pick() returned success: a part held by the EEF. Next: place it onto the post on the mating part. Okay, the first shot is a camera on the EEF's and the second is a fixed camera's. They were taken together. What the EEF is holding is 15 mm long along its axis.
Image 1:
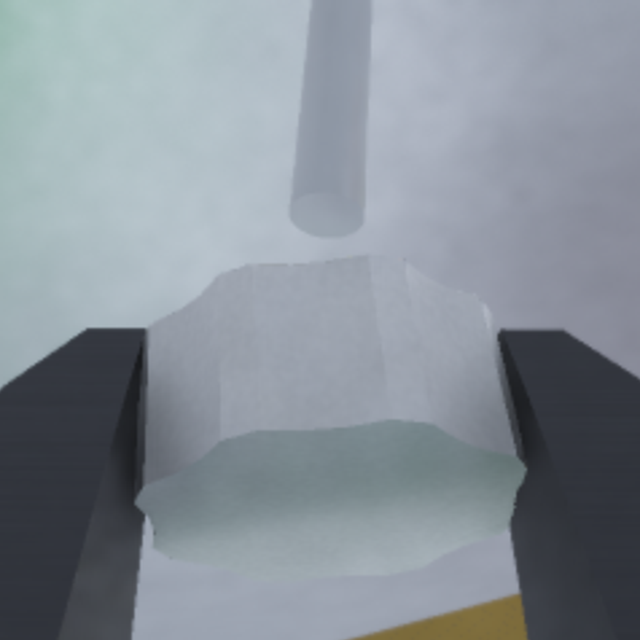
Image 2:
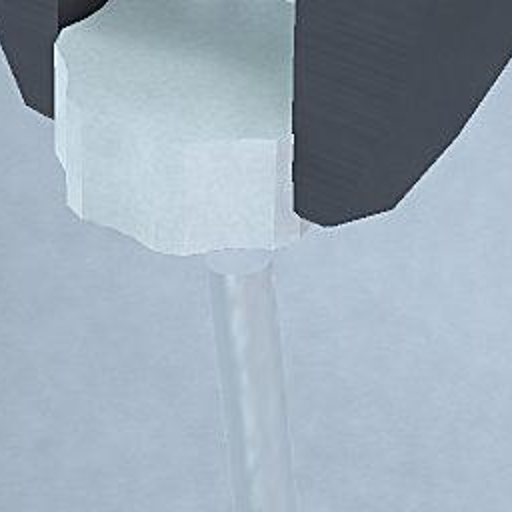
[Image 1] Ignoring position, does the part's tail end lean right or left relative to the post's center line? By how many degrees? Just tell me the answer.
9 degrees right

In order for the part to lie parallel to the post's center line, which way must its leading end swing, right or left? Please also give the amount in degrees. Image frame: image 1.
9 degrees right

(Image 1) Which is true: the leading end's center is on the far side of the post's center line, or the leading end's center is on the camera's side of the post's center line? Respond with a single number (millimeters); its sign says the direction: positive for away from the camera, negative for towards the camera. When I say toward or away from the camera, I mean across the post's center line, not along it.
4
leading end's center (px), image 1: [317, 352]
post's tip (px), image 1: [326, 215]
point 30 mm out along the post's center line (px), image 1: [306, 504]
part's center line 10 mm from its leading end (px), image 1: [326, 452]
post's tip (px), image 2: [238, 258]
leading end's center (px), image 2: [205, 171]
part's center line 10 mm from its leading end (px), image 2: [207, 99]
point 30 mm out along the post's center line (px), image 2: [214, 31]
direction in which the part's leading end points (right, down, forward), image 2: [-0.07, 0.76, 0.65]
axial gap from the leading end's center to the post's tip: 14 mm
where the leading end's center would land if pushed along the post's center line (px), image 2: [216, 272]
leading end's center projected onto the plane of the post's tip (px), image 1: [325, 238]

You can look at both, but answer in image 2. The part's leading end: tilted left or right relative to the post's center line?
left

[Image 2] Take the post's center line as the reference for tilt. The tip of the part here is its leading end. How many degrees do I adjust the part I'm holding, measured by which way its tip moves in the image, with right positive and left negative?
6°

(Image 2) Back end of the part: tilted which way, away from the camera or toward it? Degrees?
Toward the camera, 6°

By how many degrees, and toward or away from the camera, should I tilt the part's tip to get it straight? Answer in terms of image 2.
6 degrees, toward the camera.
